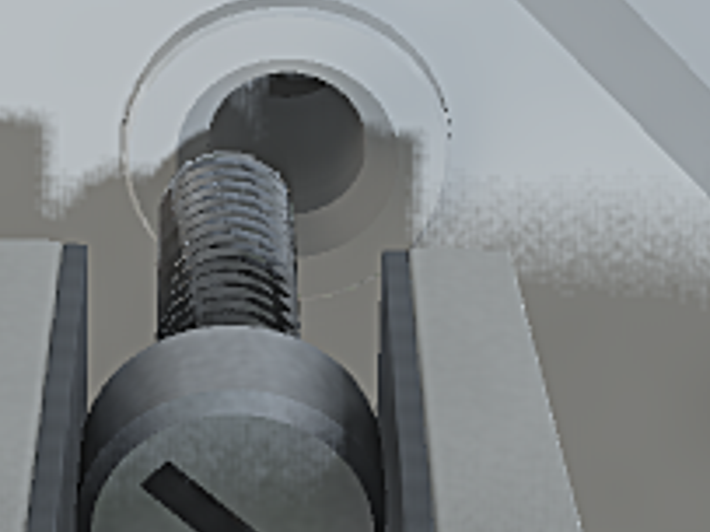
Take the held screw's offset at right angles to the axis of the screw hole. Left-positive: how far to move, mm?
-3.6 mm
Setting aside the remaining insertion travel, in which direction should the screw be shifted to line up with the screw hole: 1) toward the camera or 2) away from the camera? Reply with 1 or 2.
1
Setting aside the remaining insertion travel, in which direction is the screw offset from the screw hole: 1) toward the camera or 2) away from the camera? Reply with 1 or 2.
2
